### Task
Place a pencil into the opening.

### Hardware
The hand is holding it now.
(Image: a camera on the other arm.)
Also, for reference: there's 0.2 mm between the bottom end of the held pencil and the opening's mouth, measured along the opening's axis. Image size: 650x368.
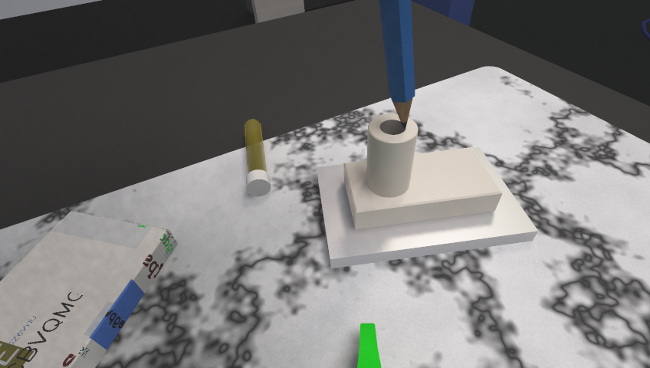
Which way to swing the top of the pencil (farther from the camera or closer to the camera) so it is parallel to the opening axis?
farther

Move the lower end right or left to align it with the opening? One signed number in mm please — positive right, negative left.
-4.4

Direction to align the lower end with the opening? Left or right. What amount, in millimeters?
4.4 mm left

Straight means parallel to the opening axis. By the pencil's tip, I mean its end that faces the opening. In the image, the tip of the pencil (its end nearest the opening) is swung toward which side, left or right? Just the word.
right

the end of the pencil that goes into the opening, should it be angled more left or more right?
left

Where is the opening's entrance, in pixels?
[392, 127]

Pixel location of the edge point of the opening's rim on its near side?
[391, 134]

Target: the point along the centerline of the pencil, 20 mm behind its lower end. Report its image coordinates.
[401, 82]

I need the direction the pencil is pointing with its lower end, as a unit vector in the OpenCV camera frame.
[0.23, 0.64, 0.73]

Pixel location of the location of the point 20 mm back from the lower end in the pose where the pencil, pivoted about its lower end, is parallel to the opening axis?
[410, 78]

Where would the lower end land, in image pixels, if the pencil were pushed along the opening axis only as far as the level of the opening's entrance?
[404, 128]

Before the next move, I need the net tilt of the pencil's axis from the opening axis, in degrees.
11
